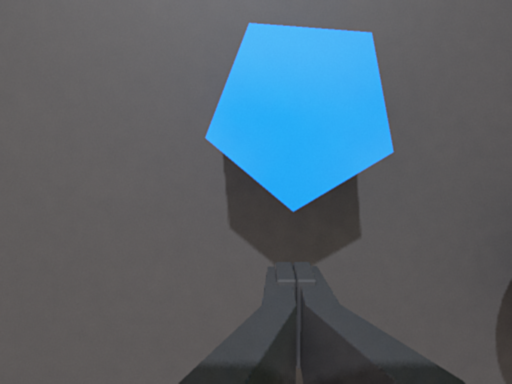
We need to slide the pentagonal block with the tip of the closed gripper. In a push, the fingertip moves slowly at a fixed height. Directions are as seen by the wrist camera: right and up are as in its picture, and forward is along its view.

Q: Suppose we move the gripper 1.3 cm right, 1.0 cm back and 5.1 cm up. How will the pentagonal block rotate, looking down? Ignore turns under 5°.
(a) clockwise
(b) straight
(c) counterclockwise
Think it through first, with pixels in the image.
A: The push goes from (292, 302) to (339, 134).
In the image, it goes mostly up.
The center of mass is at (295, 114). Projected to the push's height, it's at (300, 113).
The push's line passes right of the center of mass.
Pushing up, right of the center of mass, turns it counterclockwise.
Answer: c
